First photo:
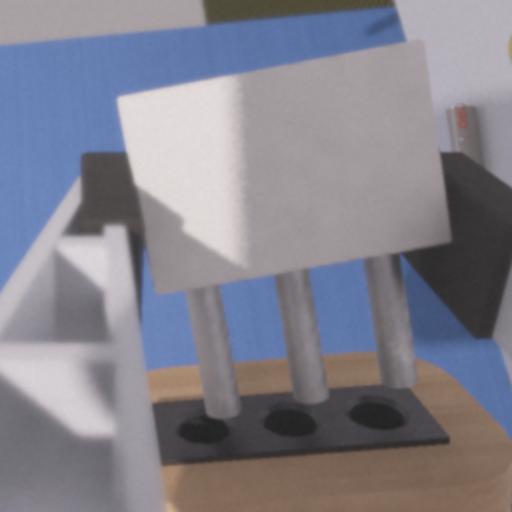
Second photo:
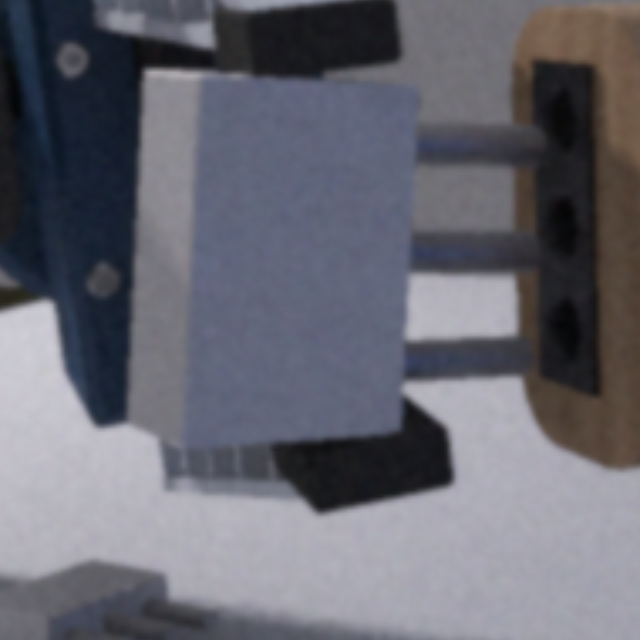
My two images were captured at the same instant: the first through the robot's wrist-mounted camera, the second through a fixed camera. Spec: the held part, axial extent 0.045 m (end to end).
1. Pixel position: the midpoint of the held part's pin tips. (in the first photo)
(311, 395)
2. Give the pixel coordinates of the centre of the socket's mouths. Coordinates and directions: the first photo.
(289, 418)
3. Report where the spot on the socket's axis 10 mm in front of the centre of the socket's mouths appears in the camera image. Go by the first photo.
(288, 354)
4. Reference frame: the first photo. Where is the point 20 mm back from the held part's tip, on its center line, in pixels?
(288, 254)
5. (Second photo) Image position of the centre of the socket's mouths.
(561, 226)
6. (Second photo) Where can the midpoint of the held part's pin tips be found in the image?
(527, 251)
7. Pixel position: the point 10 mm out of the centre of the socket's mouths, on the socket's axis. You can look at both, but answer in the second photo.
(482, 233)
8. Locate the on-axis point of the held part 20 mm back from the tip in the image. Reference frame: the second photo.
(375, 253)
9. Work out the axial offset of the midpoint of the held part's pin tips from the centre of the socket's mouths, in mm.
4 mm
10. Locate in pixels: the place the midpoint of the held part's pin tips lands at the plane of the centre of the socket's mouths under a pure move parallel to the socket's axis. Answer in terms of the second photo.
(558, 248)
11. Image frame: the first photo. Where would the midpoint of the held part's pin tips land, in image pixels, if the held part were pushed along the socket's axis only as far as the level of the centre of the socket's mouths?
(311, 421)
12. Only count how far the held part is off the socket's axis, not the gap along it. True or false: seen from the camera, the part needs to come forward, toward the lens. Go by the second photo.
True
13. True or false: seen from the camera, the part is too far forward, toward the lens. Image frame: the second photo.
False
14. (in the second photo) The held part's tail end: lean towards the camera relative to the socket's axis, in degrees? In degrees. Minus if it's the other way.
+9
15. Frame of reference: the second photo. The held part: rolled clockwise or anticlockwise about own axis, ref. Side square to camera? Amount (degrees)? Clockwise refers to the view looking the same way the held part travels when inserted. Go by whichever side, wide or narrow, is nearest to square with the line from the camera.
clockwise, 7 deg
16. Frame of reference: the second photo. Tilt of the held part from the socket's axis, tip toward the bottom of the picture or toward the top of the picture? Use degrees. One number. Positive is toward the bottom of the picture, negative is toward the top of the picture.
+4
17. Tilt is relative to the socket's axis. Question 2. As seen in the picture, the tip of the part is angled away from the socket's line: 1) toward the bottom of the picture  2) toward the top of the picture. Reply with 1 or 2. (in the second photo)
1
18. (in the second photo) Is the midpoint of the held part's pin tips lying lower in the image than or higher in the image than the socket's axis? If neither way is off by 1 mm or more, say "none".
lower
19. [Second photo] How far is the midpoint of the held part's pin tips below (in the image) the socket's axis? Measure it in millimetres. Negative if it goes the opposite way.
+3
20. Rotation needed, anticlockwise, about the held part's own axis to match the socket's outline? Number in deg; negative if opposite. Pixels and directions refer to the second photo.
0
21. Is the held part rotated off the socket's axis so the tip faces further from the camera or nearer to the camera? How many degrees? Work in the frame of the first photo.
nearer, 7 deg
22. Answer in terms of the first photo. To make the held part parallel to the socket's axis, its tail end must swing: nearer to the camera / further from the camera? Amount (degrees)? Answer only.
nearer, 7 deg
